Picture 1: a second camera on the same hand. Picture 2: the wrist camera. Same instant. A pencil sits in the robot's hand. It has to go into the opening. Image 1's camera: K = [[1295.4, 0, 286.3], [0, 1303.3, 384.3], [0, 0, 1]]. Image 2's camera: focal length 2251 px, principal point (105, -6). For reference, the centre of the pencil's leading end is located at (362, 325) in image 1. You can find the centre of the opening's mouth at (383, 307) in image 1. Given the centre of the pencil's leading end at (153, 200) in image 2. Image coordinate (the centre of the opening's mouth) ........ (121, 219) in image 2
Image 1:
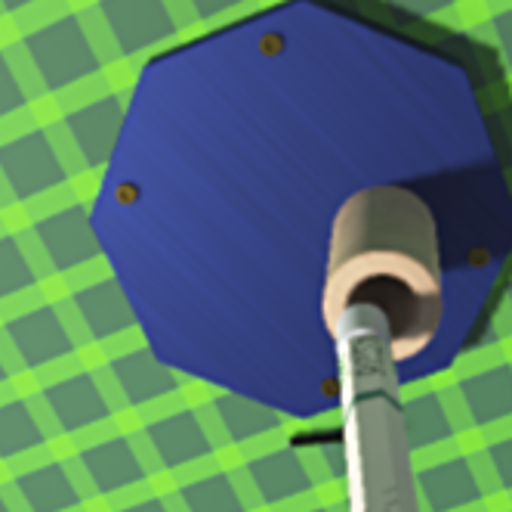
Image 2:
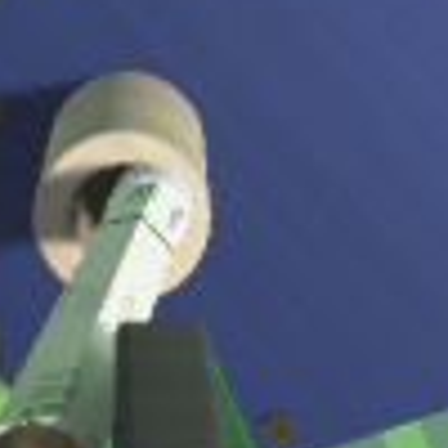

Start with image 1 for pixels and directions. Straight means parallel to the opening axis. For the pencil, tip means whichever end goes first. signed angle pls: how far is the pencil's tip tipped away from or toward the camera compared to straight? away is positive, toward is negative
-2.8°

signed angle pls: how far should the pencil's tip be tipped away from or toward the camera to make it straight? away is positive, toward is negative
+2.8°

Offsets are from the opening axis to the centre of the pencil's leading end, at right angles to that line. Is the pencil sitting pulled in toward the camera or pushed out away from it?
Pushed out away from the camera, 3 mm.

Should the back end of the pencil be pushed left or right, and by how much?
Left, 4.2°

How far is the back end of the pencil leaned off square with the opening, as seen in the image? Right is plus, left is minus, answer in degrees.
4.2°

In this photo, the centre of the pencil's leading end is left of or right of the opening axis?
left

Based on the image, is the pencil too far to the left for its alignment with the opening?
Yes

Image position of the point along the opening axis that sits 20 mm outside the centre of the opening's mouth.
(382, 354)

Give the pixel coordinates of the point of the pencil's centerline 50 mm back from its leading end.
(381, 481)

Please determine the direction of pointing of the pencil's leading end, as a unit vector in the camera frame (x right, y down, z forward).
[0.00, -0.46, 0.89]

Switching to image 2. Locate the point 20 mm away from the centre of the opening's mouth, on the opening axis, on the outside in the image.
(117, 264)

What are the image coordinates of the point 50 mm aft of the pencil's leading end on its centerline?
(111, 297)

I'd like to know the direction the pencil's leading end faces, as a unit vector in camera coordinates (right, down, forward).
[0.10, -0.09, 0.99]

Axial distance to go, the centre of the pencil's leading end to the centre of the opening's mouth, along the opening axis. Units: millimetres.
1 mm

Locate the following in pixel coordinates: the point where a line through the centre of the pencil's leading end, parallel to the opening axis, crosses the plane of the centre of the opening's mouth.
(153, 197)

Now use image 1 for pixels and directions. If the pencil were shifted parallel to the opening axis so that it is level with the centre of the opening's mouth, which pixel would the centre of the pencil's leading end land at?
(362, 322)

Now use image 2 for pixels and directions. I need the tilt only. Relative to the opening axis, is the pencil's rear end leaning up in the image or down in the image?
up
